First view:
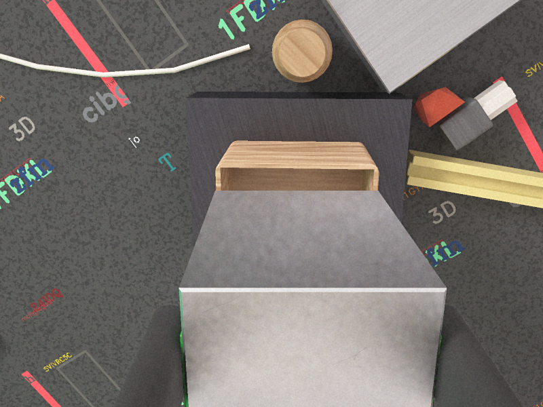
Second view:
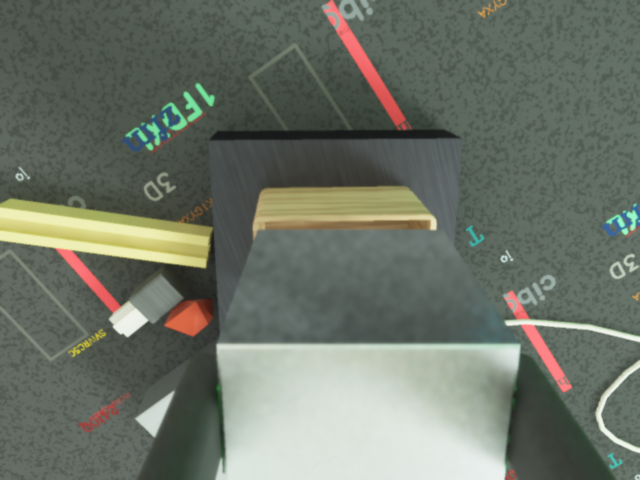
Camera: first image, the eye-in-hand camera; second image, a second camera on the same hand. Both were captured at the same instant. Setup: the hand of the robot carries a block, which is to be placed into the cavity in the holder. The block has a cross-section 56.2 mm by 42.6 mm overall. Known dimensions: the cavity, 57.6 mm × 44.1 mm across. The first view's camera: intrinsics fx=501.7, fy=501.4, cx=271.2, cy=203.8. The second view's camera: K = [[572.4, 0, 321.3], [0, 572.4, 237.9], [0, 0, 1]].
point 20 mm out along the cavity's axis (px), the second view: (350, 306)

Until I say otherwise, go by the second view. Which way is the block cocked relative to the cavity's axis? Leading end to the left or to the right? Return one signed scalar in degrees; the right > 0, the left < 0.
3

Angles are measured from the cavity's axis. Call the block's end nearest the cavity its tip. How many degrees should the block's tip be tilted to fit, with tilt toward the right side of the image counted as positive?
-3°
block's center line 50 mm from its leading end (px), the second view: (358, 380)
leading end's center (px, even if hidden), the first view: (295, 246)
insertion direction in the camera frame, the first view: [0.05, -0.32, 0.95]
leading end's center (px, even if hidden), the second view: (349, 293)
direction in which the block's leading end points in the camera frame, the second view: [0.00, -0.31, 0.95]
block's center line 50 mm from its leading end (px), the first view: (304, 321)
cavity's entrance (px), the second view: (344, 282)
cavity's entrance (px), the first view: (295, 223)
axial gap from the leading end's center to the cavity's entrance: 16.3 mm
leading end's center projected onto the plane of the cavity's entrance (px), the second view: (344, 274)
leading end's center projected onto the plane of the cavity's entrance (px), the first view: (295, 230)
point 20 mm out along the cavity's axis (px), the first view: (295, 243)
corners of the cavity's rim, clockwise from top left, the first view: (220, 167), (374, 169), (367, 276), (223, 273)

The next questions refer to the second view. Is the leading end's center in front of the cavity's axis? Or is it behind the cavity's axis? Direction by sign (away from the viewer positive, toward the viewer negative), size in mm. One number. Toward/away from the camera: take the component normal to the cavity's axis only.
-2.8

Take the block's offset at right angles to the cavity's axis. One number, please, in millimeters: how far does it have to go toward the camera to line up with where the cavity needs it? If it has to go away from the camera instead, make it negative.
-2.8 mm
